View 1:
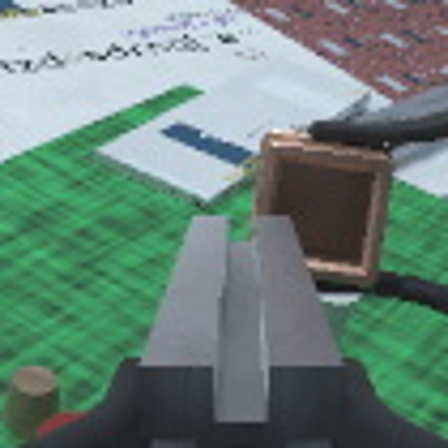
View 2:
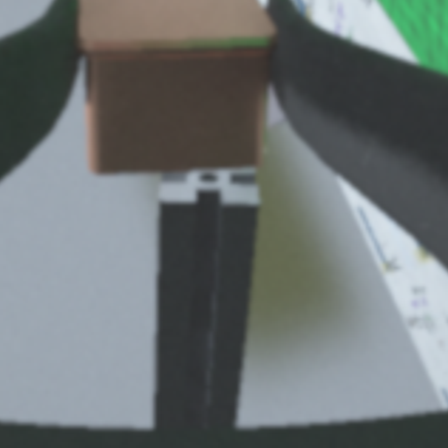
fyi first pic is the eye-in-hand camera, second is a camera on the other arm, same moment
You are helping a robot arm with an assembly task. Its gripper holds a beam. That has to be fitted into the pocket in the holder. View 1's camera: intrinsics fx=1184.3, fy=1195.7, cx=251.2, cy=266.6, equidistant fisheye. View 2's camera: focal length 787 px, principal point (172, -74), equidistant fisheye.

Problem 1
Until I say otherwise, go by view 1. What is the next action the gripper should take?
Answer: Swing the beam's tail end 2 degrees to the left, pivoting on its tip. Twist it 8 degrees clockwise, as seen from its tail end. Shift the beam 17.3 mm to the right and 7.5 mm toward the top of the picture. Then guide it straight in.
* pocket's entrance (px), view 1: (321, 214)
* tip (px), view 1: (241, 263)
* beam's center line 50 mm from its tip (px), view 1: (241, 308)
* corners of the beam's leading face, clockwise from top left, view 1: (193, 214), (289, 215), (288, 310), (193, 310)
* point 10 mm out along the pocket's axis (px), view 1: (323, 220)
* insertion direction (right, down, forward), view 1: [0.03, -0.17, 0.98]
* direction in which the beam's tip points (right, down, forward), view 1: [-0.01, -0.15, 0.99]
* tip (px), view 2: (208, 178)
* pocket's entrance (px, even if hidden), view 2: (170, 131)
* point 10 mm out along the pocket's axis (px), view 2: (169, 178)
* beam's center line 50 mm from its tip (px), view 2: (198, 353)
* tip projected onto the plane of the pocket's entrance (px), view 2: (211, 91)
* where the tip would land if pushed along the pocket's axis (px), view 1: (244, 247)

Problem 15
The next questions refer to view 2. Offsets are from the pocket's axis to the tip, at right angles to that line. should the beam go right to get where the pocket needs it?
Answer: no
